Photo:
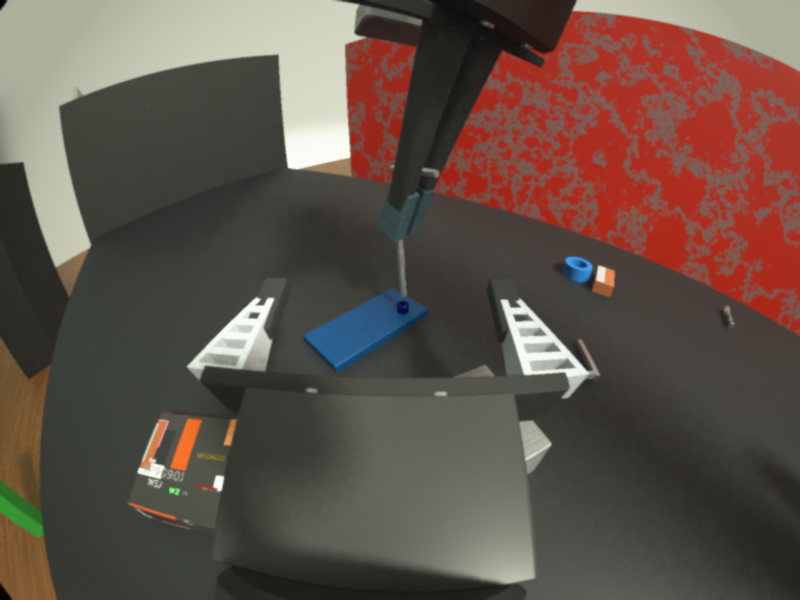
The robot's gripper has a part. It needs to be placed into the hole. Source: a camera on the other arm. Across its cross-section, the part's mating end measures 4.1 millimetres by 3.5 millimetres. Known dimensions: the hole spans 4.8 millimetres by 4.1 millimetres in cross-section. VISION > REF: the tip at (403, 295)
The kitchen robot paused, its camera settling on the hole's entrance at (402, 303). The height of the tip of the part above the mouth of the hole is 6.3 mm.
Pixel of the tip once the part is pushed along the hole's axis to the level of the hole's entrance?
(403, 304)
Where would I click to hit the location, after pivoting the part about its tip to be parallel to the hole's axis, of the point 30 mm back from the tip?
(402, 253)
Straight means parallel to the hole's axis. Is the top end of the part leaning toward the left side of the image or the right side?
Left side
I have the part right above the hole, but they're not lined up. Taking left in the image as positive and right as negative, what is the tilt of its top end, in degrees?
1.9°
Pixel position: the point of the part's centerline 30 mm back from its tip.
(400, 253)
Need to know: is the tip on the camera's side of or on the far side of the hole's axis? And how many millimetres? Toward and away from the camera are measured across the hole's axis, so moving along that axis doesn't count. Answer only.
camera's side, 0.5 mm
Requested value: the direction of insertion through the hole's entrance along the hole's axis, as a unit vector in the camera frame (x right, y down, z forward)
[0.01, 0.83, 0.56]
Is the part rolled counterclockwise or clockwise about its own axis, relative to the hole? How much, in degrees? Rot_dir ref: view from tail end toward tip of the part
Hard to tell from this view: probably between 44.0° clockwise and 20.0° counterclockwise. I'd look again from closer, or from another side.
